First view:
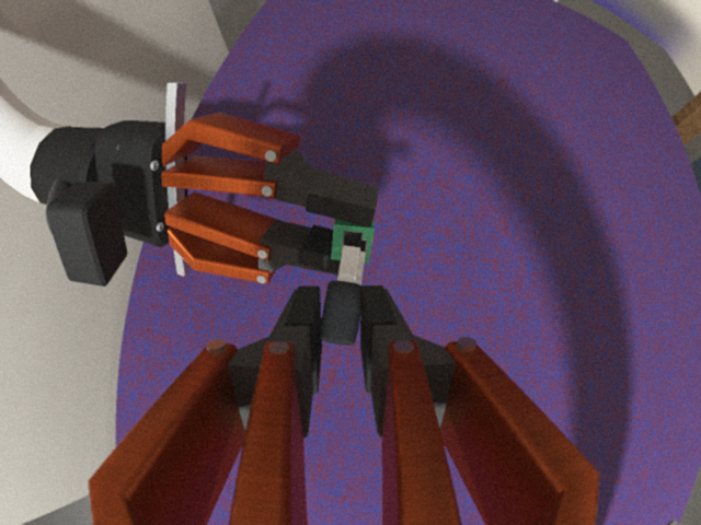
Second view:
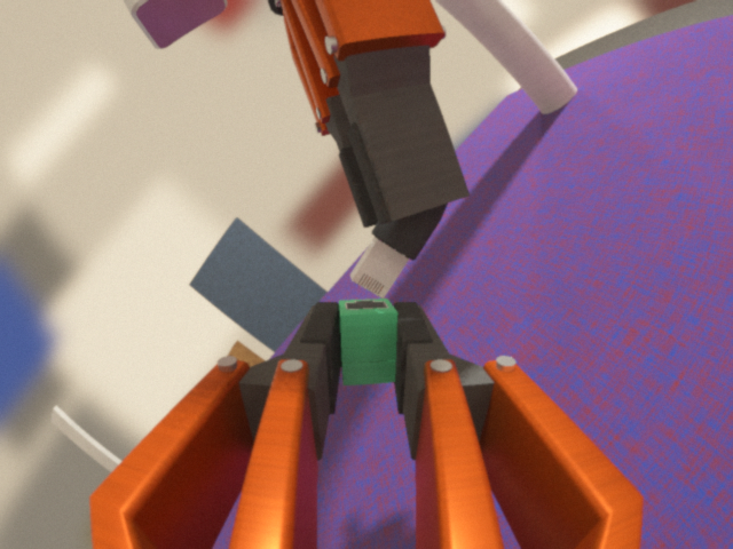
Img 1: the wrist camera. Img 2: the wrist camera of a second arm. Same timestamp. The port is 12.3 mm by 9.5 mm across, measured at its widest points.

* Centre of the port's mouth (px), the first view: (352, 245)
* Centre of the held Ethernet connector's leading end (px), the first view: (351, 252)
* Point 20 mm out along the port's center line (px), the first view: (350, 273)
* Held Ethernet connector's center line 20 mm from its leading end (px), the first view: (344, 300)
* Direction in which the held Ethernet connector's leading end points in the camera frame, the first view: [0.14, -0.91, 0.39]
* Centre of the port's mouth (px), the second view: (366, 305)
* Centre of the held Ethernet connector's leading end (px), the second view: (366, 287)
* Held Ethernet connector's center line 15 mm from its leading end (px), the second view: (391, 247)
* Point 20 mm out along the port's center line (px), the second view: (365, 242)
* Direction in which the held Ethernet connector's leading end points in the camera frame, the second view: [-0.54, 0.83, 0.14]
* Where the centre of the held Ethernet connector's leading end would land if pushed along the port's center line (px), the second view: (366, 305)
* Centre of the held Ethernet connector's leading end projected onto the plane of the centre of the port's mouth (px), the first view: (352, 245)

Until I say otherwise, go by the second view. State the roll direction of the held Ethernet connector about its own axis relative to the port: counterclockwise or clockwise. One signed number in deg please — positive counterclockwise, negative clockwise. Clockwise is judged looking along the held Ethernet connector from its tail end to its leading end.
2

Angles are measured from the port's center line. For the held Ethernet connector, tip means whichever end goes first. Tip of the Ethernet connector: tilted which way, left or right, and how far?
33° to the left

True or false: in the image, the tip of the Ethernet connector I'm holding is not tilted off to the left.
False

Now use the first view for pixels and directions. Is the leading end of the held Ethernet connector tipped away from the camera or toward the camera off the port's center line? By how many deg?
Toward, 33 degrees

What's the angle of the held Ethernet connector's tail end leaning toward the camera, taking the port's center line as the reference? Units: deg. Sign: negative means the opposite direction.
-33
